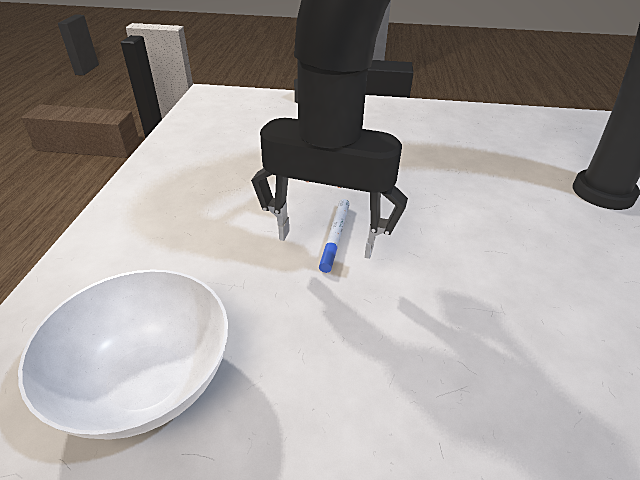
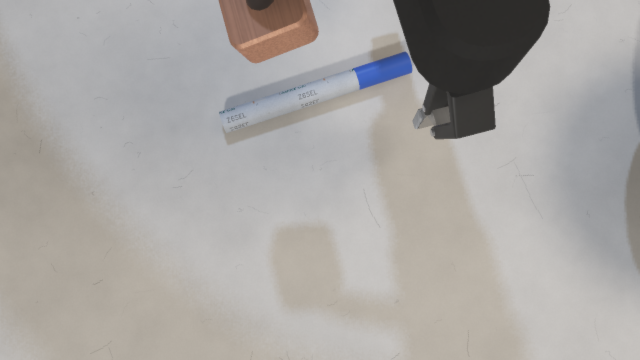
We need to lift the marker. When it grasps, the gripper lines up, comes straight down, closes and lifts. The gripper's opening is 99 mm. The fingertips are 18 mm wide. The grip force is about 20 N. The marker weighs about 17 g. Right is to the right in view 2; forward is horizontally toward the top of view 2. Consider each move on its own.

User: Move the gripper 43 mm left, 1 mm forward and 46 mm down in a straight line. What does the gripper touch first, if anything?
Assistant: The table

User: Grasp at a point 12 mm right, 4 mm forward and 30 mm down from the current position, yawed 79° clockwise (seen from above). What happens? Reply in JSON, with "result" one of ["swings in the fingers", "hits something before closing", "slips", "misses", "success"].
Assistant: {"result": "hits something before closing"}

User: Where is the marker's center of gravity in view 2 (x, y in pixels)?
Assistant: (316, 91)

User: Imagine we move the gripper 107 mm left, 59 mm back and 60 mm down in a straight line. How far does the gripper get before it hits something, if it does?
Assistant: About 94 mm

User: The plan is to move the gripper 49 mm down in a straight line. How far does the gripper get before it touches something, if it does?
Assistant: About 41 mm

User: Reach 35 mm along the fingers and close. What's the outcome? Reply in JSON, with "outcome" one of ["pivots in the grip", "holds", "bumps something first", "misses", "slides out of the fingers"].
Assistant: {"outcome": "holds"}

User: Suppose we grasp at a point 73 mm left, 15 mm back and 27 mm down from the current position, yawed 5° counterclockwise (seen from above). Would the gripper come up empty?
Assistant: Yes.

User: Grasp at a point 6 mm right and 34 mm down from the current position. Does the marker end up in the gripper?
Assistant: Yes

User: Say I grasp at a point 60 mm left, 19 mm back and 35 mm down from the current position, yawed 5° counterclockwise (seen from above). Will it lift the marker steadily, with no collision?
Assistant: Yes

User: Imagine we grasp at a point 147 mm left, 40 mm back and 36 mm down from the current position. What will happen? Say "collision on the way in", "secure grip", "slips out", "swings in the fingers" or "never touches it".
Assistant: never touches it
